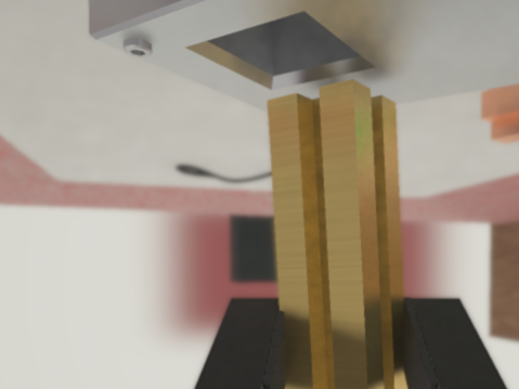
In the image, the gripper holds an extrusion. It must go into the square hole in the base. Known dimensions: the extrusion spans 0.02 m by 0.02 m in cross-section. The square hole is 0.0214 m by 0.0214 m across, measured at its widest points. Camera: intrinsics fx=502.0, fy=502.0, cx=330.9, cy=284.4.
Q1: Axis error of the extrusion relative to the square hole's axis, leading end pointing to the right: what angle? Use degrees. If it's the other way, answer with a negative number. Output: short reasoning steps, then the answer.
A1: Leading end at (333, 101)
50 mm back along its center line: (345, 334)
If it were straight, that would be at (333, 336)
The difference has a component of 12.4 px to the right
At about 4.59 px/mm, that's 12.4 / 4.59 = 2.7 mm
Its back end leans asin(2.7 / 50) = 3° that way, so its leading end points to the left
So: -3
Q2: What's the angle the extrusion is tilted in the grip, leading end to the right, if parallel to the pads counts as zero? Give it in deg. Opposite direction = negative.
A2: -3
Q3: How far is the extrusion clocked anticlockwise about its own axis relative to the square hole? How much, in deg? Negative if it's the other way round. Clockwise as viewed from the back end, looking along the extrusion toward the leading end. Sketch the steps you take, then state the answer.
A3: Across its leading end, its midline runs from (294, 110) to (376, 91)
Matched to the square hole, that would run from (294, 110) to (376, 91)
So it's rolled about 0°
So: 0
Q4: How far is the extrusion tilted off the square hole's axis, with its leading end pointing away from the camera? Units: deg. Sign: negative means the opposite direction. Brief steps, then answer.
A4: If it were straight, the extrusion would be seen about 72° from end-on
It's seen about 74° from end-on
Its back end leans 74 - 72 = 2° further from the camera, so its leading end points nearer to the camera
So: -2
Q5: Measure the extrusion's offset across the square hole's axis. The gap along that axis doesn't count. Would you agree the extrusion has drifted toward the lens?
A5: No
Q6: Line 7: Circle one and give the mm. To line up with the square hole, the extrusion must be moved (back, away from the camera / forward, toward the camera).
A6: Forward, toward the camera, 12.3 mm
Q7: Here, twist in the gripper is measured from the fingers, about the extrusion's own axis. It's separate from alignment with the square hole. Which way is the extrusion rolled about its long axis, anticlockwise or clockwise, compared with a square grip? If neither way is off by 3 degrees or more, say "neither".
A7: Anticlockwise
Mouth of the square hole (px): (284, 57)
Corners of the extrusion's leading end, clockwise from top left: (266, 100), (352, 78), (396, 102), (318, 119)
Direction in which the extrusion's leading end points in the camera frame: [-0.05, -1.00, -0.07]
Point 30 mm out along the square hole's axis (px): (285, 219)
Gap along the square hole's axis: 3.9 mm
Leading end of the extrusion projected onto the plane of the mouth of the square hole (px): (333, 82)
